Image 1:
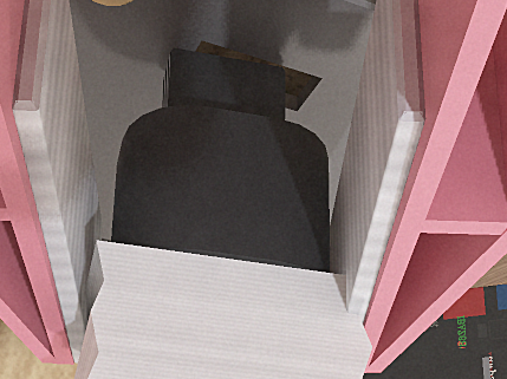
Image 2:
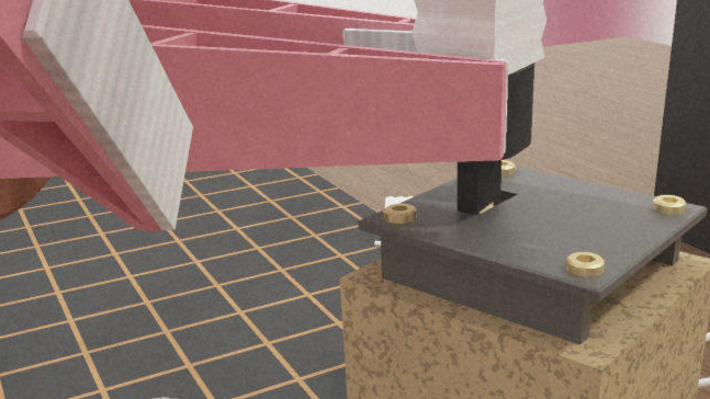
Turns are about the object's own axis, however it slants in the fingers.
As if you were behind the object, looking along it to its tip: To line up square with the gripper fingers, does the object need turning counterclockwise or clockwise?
counterclockwise
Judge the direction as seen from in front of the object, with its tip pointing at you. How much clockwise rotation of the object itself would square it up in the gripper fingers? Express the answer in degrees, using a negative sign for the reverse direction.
11.7
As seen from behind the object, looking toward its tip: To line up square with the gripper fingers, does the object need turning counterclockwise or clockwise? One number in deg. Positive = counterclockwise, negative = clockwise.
11.7
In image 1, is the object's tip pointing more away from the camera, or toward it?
away
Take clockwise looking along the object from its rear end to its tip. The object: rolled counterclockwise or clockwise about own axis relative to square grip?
clockwise
